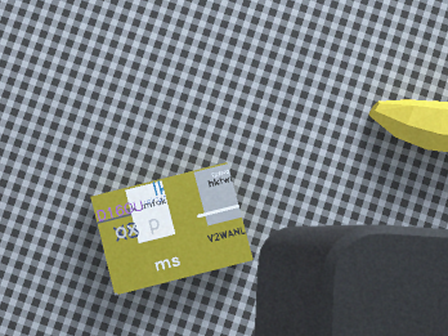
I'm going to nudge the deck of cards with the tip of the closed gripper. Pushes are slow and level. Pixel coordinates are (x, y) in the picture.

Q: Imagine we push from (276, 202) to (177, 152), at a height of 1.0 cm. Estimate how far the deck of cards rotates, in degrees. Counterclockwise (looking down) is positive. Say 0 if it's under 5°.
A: 35
